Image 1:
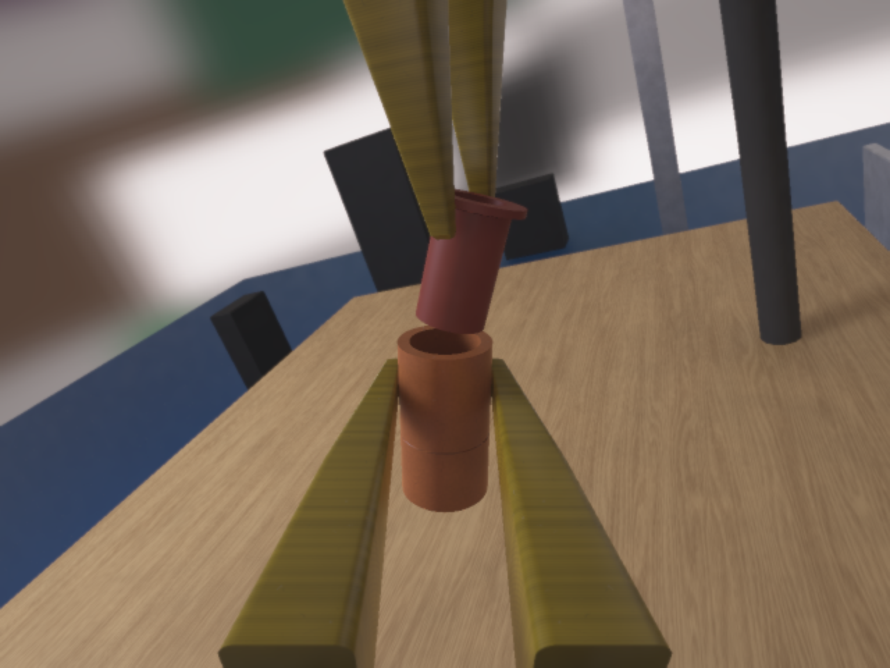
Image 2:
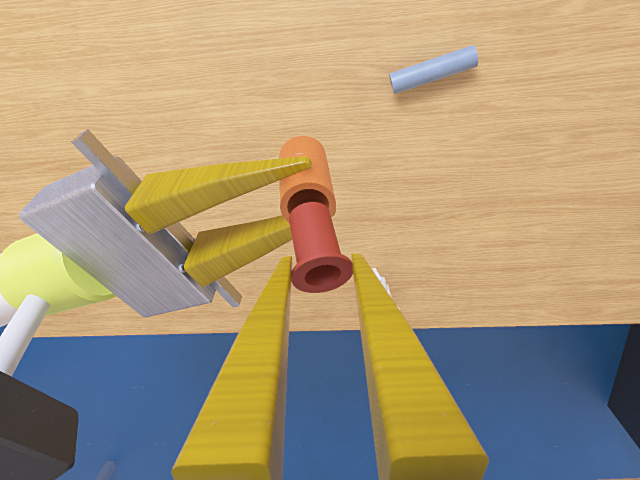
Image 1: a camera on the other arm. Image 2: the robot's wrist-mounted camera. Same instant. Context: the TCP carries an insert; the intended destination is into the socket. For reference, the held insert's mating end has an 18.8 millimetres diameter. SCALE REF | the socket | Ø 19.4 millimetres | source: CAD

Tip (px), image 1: (450, 319)
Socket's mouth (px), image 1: (445, 340)
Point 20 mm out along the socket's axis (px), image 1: (445, 268)
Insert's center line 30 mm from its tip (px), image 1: (475, 208)
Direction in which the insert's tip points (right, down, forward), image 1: [-0.21, 0.92, 0.34]
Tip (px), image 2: (309, 216)
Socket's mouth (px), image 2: (308, 206)
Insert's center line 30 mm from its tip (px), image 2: (321, 270)
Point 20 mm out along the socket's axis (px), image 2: (311, 233)
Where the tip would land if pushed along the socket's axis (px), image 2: (308, 209)
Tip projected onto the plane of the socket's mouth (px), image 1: (449, 341)

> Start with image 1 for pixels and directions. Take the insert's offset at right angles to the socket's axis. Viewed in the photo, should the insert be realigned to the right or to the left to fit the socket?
Left

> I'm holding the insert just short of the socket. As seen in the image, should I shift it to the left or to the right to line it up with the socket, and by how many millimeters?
To the left, 1.4 mm

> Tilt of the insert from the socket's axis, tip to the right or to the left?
Left

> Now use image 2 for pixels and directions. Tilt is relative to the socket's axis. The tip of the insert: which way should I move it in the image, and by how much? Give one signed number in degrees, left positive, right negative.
-5°

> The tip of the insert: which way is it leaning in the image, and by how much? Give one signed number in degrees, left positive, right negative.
5°
